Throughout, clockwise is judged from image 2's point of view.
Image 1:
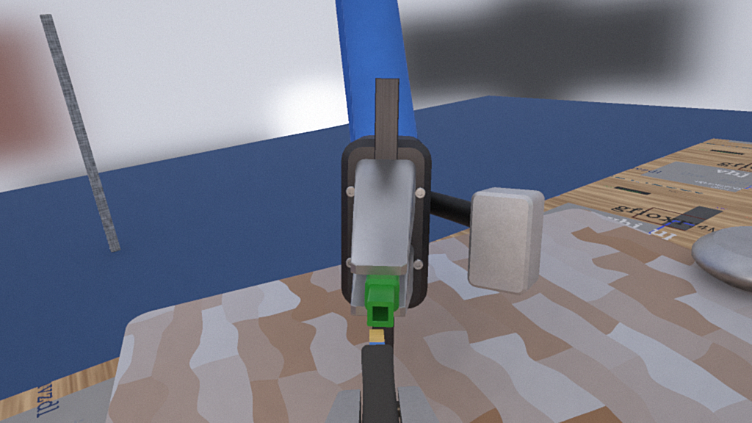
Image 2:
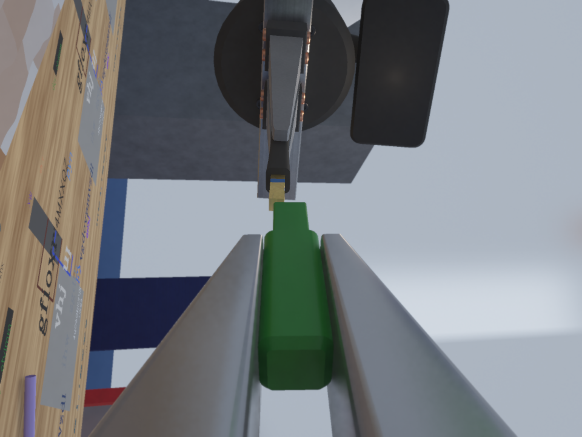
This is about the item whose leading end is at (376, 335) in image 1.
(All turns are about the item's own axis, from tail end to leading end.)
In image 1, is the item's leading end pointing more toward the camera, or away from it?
away
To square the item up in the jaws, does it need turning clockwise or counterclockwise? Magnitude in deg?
clockwise, 3°
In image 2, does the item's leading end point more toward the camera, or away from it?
toward
